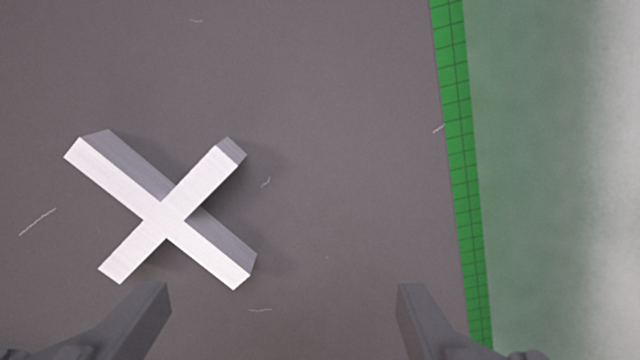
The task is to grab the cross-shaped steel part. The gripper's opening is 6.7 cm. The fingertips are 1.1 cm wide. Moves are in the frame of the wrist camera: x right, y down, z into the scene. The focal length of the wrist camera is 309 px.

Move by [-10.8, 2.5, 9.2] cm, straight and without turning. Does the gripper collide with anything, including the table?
No.

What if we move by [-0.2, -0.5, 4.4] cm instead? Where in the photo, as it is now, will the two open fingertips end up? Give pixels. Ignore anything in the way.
[214, 246] and [367, 247]

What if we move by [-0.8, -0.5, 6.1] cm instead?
[212, 239] and [348, 240]

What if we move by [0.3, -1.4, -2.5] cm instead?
[129, 274] and [440, 276]
